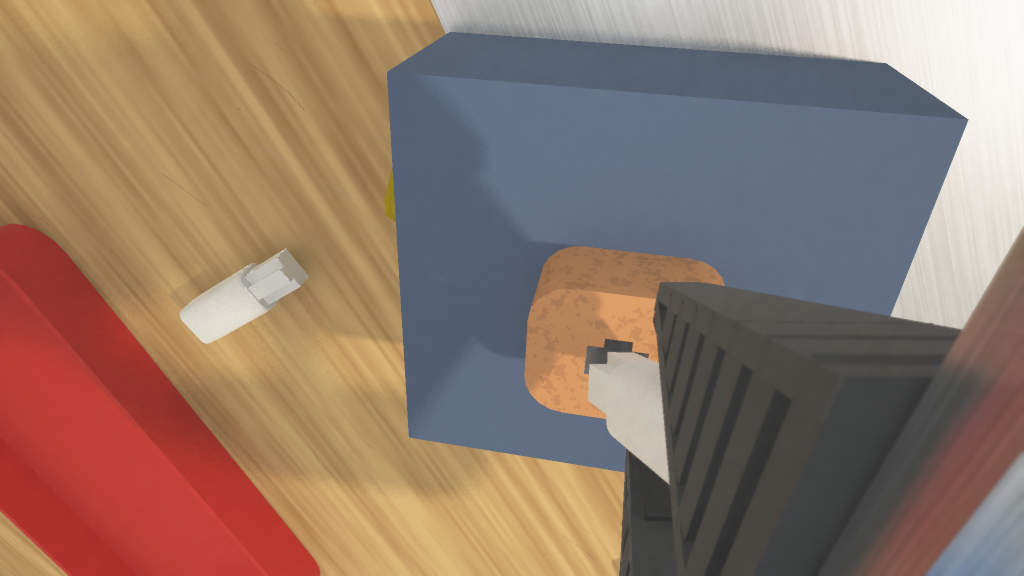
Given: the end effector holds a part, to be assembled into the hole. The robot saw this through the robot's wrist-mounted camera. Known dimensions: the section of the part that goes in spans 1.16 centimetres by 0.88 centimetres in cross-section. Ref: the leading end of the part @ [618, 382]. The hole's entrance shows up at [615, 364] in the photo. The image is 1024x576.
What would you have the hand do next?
Swing the part's rear end 20° to the left and 28° away from the viewer, pivoting on its tip. Shift the part 0.8 mm to the left and 3.8 mm away from the viewer. Then guide it straight in.

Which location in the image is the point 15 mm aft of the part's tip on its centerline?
[651, 400]

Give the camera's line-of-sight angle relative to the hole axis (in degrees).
37°

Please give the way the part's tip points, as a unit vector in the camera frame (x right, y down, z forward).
[-0.18, -0.06, 0.98]

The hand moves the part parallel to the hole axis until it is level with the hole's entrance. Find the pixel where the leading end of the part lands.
[621, 348]
